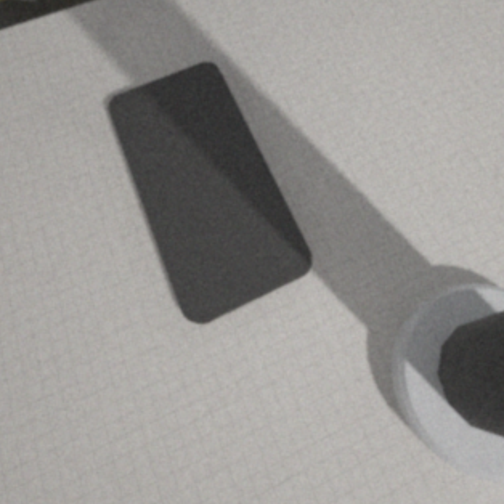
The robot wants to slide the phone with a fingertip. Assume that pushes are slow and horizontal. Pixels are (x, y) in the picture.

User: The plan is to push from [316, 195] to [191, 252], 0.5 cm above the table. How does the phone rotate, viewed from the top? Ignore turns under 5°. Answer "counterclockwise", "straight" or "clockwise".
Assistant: clockwise

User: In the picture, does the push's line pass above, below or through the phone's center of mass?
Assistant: Below it

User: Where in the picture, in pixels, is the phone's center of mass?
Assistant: [204, 178]

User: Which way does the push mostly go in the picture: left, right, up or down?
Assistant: left
